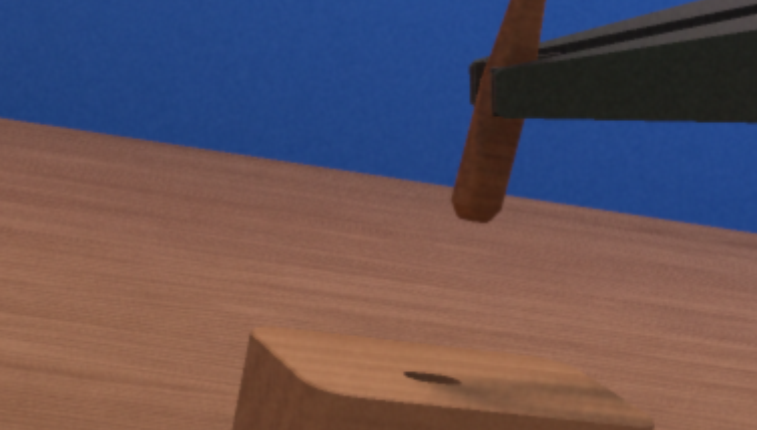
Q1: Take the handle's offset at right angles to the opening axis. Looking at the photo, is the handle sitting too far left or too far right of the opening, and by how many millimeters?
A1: Too far right, 1.8 mm
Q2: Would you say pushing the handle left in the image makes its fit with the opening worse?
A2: No
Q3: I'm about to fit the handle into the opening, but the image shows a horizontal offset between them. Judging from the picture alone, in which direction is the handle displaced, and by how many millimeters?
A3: Right, 1.8 mm.
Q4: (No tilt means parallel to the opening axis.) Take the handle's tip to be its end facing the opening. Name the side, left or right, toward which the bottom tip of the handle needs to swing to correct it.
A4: right
